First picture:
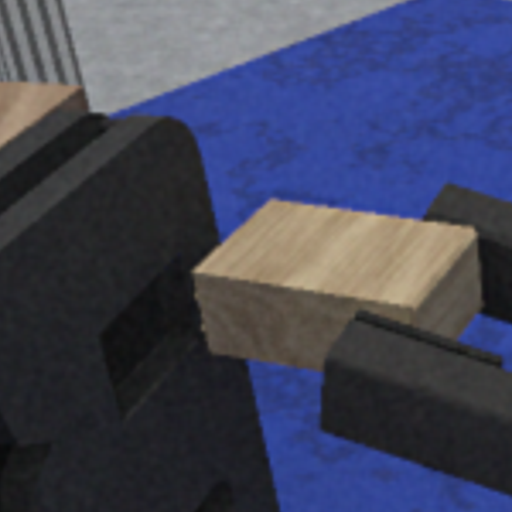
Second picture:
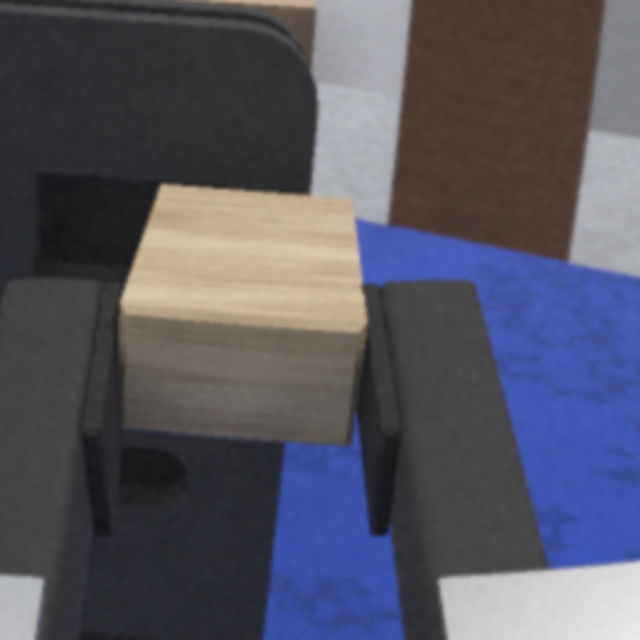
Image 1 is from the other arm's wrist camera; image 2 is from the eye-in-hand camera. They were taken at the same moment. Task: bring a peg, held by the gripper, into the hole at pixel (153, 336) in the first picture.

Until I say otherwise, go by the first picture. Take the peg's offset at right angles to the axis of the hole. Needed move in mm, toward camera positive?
15 mm
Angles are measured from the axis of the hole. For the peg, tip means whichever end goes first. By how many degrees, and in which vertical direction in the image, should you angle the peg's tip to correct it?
3° down
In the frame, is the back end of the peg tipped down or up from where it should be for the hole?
down
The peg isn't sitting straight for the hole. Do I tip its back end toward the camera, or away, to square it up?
Away
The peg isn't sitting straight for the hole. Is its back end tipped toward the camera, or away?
Toward
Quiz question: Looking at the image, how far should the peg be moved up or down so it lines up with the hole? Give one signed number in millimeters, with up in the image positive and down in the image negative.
-13 mm
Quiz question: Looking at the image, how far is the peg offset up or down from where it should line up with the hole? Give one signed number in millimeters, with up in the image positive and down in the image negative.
+13 mm
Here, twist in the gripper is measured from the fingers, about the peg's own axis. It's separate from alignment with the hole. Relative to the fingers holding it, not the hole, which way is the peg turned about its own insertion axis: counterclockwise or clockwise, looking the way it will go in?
Clockwise
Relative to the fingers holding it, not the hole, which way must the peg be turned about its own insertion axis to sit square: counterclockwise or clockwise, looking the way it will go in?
Counterclockwise
